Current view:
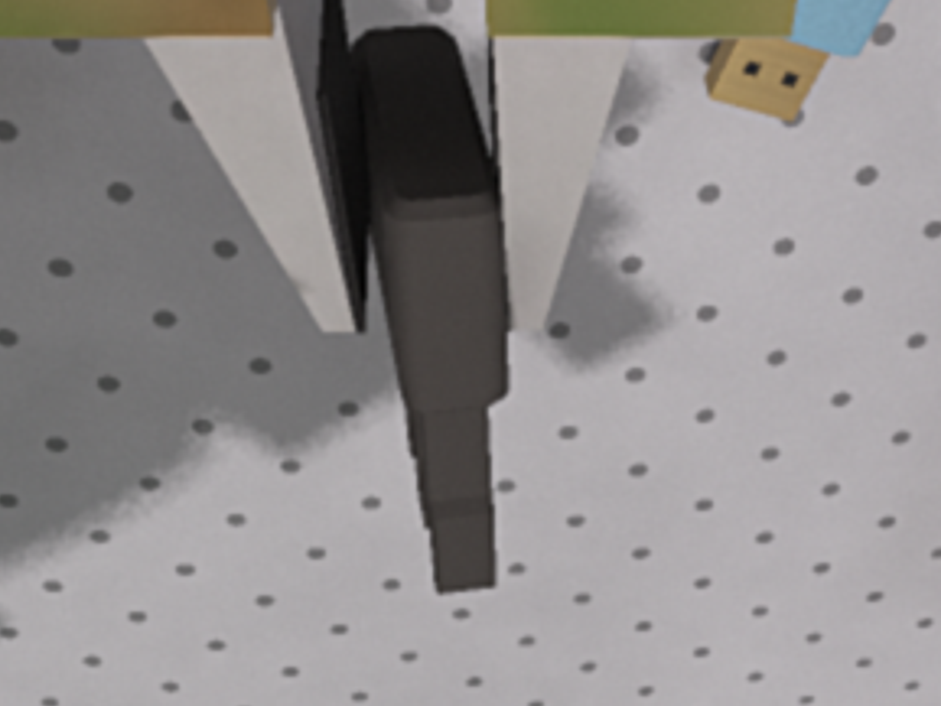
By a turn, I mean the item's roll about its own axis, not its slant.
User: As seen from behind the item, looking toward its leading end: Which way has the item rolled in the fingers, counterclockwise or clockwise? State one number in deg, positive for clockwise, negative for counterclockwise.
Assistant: -9
